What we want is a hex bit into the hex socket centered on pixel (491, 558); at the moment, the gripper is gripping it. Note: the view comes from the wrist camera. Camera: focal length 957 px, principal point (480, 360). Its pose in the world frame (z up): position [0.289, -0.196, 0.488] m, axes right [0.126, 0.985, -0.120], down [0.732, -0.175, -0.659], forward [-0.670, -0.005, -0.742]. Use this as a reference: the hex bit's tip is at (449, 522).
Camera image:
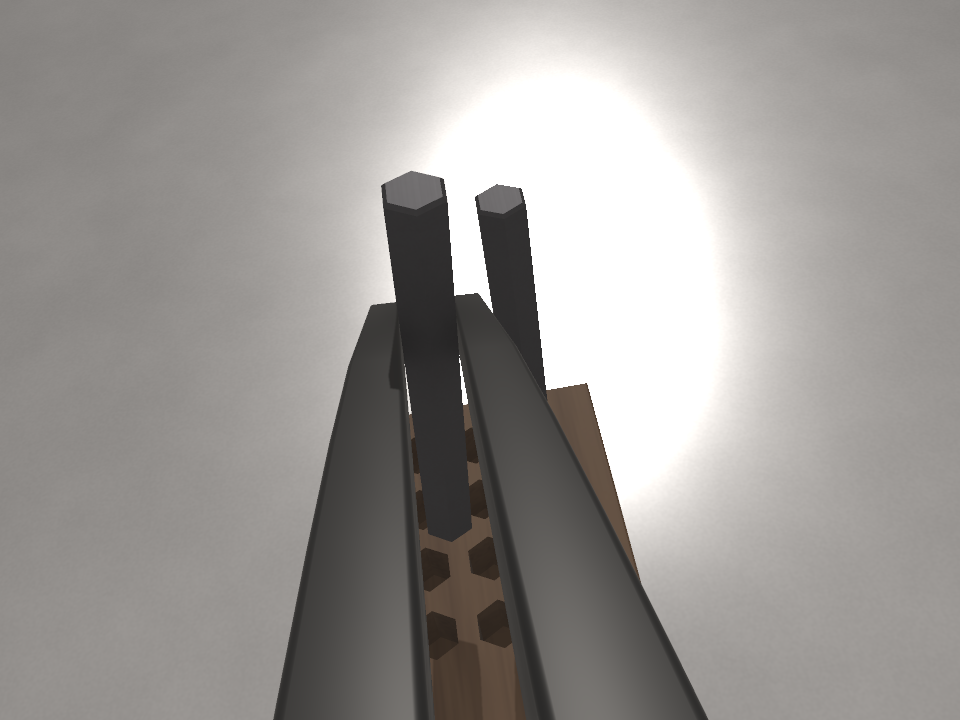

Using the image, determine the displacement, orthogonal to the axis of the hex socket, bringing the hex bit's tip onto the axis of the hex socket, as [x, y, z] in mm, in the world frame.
[-0.1, 4.7, 0.0]

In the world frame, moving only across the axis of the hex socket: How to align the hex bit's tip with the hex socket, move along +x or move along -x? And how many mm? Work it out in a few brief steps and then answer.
Move right ≈ 4.7 mm, along [-0.09, 1.00, 0.00]
Move farther from the camera ≈ -0.3 mm, along [-1.00, -0.09, 0.00]
x: 4.7 × -0.09 + -0.3 × -1.0 = -0.1 mm
Answer: -x, 0.1 mm

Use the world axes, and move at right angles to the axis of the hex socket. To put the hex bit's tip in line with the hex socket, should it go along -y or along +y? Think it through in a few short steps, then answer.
Move right ≈ 4.7 mm, along [-0.09, 1.00, 0.00]
Move farther from the camera ≈ -0.3 mm, along [-1.00, -0.09, 0.00]
y: 4.7 × 1.0 + -0.3 × -0.09 = 4.7 mm
Answer: +y

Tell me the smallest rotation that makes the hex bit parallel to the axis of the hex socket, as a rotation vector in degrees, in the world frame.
[5, 0, 0]

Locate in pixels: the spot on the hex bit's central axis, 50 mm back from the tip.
(420, 258)

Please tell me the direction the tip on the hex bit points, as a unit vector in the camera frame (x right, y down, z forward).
[0.03, 0.67, 0.74]

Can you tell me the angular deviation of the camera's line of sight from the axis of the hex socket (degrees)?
30°

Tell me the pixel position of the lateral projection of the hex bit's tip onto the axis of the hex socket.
(481, 515)

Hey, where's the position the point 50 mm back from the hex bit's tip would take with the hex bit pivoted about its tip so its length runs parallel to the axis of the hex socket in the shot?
(379, 265)

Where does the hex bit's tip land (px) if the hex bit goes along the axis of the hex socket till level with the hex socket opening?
(460, 564)
